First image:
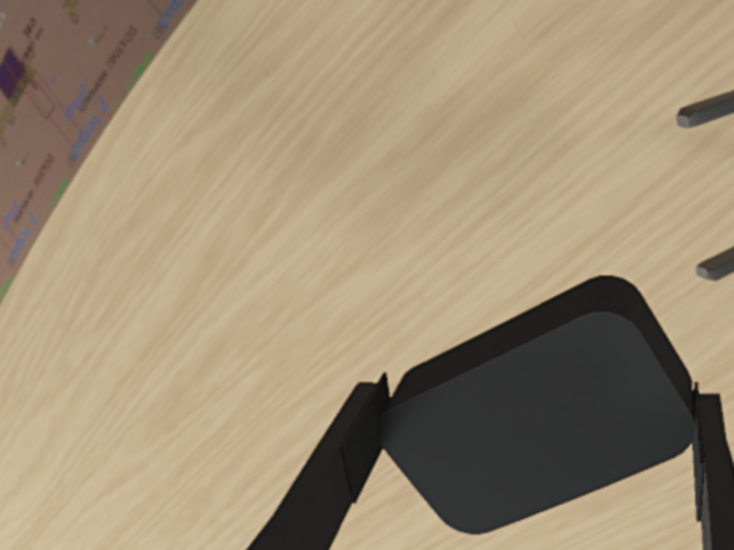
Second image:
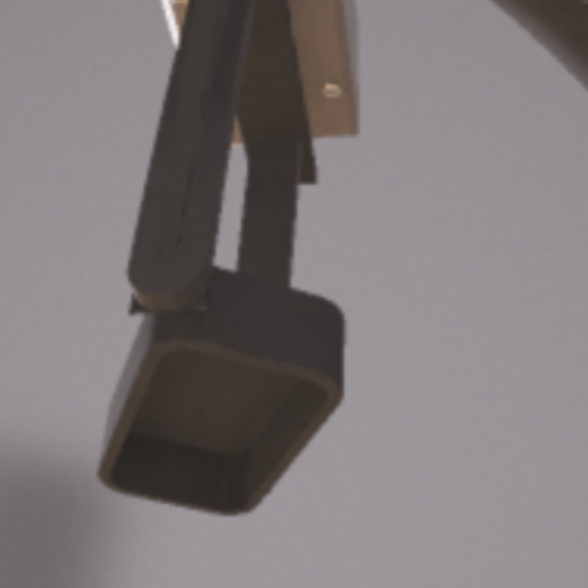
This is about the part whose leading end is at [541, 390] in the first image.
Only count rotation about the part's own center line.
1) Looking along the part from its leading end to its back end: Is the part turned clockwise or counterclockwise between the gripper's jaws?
clockwise
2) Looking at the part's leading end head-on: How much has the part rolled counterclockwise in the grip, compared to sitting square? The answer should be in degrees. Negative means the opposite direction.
-29
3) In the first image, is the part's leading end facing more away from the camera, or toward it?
away
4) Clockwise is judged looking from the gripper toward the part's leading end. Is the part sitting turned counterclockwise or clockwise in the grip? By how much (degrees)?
counterclockwise, 29°
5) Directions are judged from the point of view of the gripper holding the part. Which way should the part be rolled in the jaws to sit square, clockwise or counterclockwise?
clockwise
